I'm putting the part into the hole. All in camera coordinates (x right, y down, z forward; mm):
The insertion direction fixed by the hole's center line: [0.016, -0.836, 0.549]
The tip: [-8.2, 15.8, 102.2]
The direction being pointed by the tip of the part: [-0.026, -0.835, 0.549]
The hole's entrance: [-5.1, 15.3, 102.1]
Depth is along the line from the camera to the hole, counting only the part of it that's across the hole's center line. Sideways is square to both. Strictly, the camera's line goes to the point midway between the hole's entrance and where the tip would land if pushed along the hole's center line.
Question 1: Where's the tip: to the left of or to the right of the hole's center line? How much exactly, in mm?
Left, 3 mm
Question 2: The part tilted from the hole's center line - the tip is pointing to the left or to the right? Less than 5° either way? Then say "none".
none
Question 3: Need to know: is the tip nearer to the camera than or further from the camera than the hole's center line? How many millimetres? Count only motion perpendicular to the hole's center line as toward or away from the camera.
Further, 1 mm
